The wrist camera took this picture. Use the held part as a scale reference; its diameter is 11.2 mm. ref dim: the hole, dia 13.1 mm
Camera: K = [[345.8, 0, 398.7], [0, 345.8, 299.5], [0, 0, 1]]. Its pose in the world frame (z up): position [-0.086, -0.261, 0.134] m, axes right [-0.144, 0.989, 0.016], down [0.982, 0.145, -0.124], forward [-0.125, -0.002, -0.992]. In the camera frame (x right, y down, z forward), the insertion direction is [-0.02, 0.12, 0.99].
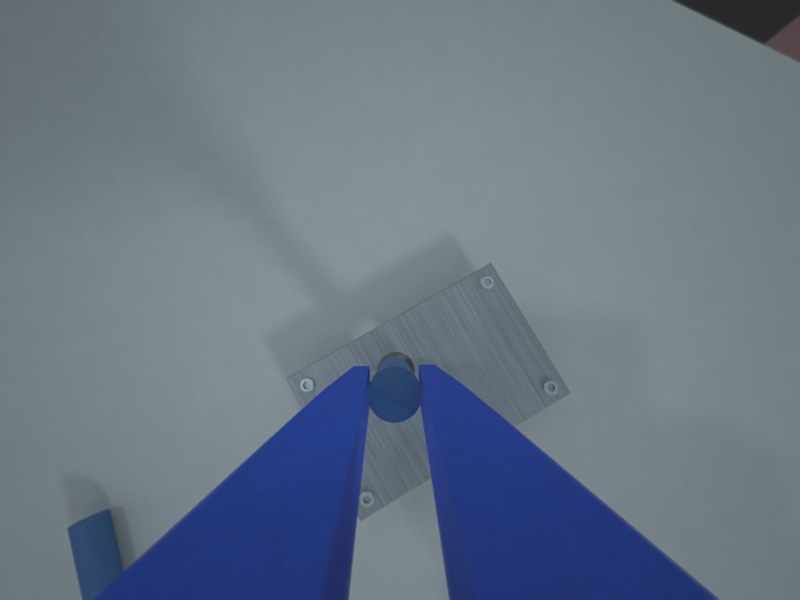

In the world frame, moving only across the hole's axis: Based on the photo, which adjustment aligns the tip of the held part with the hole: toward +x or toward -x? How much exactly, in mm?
-x, 0.8 mm

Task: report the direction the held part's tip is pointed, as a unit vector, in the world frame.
[0.00, 0.00, -1.00]

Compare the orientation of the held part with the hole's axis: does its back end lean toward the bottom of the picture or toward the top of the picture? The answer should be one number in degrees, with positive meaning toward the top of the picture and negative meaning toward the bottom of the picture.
0

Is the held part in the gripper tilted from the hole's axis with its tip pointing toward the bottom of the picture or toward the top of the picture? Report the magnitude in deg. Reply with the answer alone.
0°

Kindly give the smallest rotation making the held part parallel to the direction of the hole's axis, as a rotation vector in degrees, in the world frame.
[0, 0, 0]

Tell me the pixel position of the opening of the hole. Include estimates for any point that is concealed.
(395, 371)

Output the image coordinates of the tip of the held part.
(394, 374)

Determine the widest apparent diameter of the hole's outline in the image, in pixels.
39 px

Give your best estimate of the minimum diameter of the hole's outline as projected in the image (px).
38 px

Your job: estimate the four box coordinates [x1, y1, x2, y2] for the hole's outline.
[377, 352, 414, 390]

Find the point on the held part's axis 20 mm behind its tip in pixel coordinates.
(394, 380)

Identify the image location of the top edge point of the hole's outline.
(395, 351)

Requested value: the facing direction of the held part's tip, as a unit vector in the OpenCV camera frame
[-0.02, 0.12, 0.99]

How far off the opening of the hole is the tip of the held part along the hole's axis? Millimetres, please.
Can't tell exactly when looking along the axis: probably 2 to 15 mm. A look from the side would settle it.

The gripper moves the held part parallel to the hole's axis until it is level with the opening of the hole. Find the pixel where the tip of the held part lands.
(394, 373)

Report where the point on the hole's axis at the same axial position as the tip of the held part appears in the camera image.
(395, 372)
